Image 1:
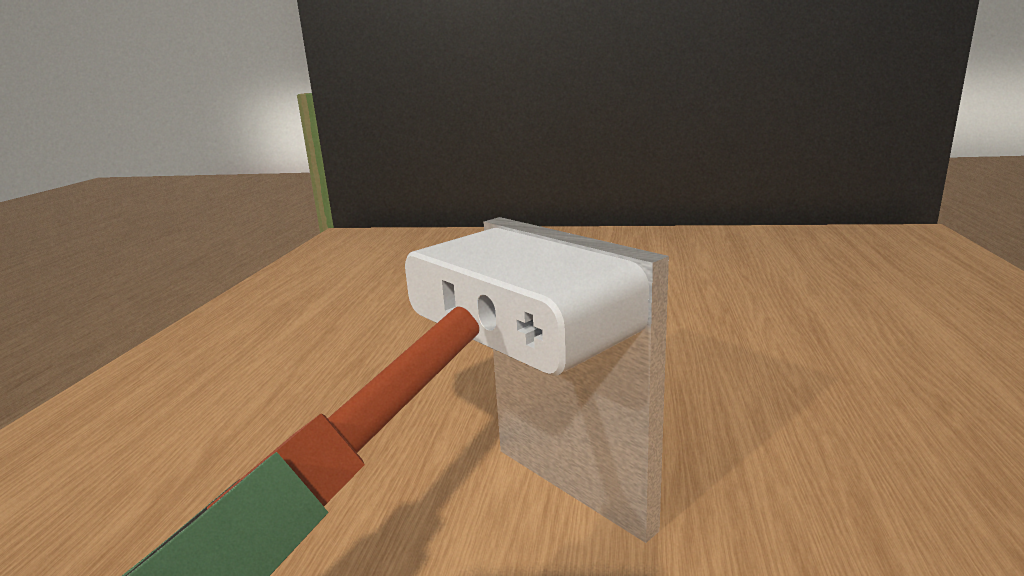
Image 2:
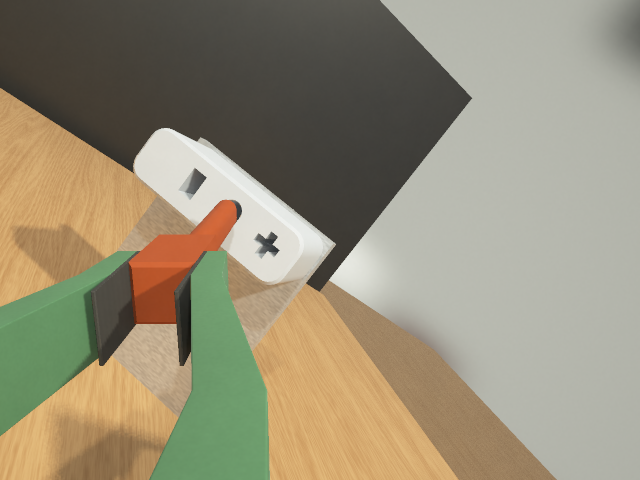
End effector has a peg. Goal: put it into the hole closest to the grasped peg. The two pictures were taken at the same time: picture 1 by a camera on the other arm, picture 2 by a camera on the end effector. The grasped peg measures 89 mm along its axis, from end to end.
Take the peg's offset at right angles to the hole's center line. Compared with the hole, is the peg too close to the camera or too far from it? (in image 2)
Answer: Too close
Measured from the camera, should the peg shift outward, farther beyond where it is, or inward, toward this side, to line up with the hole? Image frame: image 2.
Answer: Outward
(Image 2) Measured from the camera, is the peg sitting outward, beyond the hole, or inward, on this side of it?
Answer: Inward
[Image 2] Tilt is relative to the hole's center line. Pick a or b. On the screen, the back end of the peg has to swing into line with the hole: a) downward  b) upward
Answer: b
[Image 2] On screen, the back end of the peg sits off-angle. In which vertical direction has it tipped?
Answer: Down
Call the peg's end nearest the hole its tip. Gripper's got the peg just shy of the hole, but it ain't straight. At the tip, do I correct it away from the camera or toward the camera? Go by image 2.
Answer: Toward
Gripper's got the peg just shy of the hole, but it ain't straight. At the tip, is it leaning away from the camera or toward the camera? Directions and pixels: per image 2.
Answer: Away
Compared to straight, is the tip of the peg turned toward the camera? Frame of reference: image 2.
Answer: No
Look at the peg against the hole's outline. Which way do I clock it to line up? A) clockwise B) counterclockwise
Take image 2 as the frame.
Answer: A
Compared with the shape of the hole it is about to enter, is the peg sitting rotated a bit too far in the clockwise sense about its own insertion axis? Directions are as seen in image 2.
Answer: No
